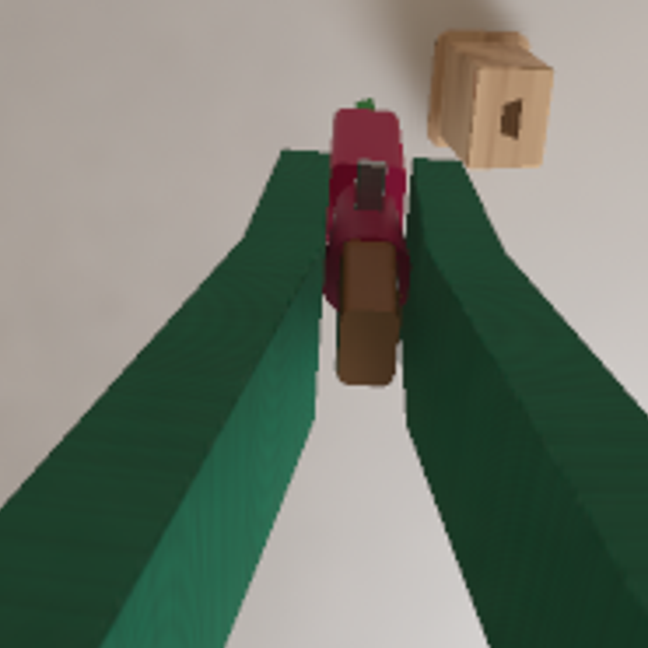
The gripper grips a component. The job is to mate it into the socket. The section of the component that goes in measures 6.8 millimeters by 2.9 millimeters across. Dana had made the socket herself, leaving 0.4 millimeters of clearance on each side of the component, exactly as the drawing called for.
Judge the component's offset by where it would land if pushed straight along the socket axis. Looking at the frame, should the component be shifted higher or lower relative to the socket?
Lower
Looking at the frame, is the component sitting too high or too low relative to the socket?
Too high
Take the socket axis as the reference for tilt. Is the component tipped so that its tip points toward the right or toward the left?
Its tip points toward the right.
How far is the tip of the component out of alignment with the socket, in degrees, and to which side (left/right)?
12 degrees, right
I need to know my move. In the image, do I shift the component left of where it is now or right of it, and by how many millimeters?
Right of it, 27.6 mm
